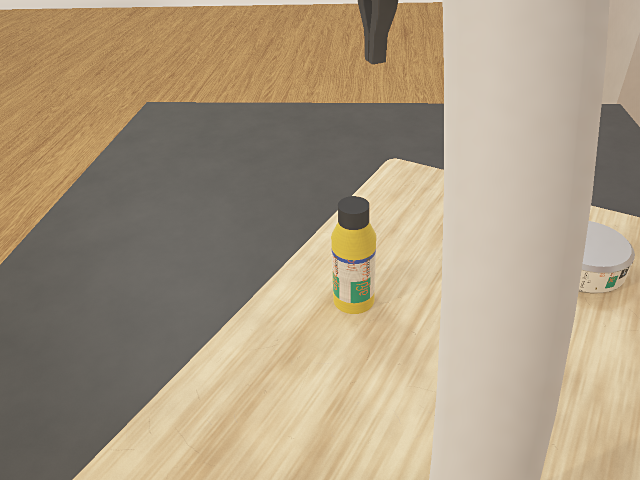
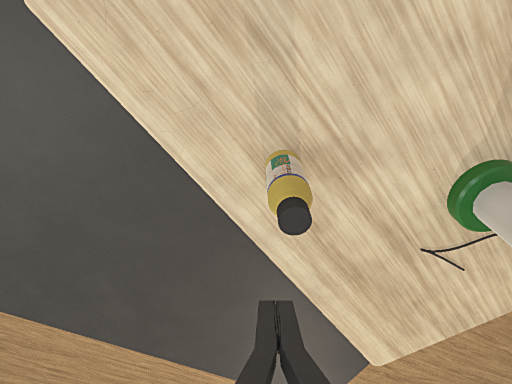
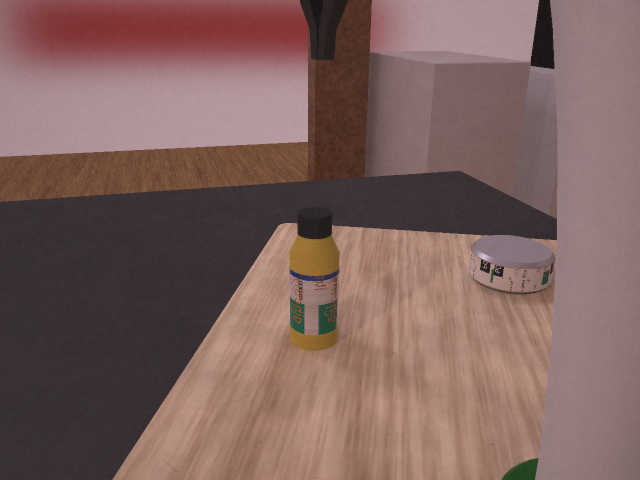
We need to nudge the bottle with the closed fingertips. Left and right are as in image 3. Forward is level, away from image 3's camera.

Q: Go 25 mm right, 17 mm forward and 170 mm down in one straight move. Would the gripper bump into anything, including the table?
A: No.
